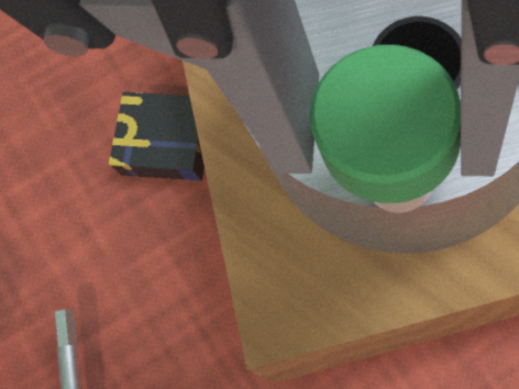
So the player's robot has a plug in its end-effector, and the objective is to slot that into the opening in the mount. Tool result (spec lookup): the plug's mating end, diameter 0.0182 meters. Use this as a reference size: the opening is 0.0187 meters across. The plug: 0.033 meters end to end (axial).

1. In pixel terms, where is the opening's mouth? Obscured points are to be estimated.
(418, 59)
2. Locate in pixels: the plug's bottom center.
(399, 180)
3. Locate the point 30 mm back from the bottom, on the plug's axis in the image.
(386, 116)
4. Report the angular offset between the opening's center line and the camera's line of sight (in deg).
30°
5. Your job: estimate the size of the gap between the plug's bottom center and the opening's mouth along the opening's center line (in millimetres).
1.9 mm
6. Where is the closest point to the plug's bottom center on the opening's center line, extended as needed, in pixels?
(418, 54)
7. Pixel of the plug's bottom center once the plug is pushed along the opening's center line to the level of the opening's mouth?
(400, 183)
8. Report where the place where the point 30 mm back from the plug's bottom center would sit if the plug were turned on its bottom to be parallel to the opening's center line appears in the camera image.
(386, 116)
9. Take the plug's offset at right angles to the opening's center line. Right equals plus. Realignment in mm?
7.5 mm
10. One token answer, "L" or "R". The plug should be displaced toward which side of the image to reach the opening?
R
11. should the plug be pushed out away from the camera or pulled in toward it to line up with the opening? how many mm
pushed out away from the camera, 28.1 mm
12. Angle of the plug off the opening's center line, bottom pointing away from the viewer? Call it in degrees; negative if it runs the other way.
0
